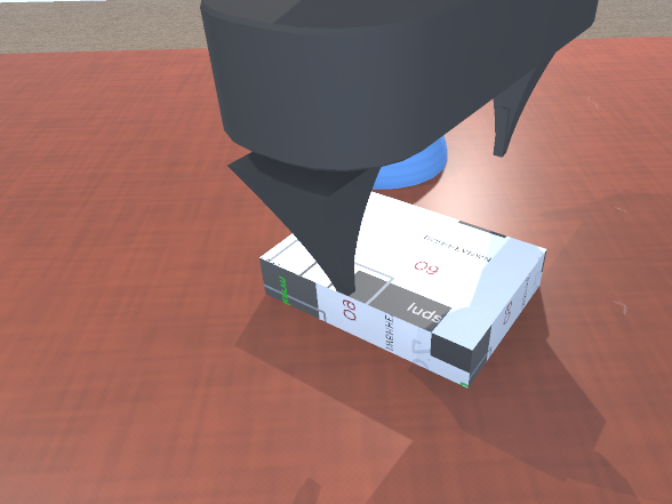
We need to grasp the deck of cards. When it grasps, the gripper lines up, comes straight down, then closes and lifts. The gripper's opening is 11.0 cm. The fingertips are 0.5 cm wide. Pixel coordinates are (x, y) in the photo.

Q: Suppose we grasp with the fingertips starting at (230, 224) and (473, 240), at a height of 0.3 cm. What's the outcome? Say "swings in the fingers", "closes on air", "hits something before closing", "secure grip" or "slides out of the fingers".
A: slides out of the fingers
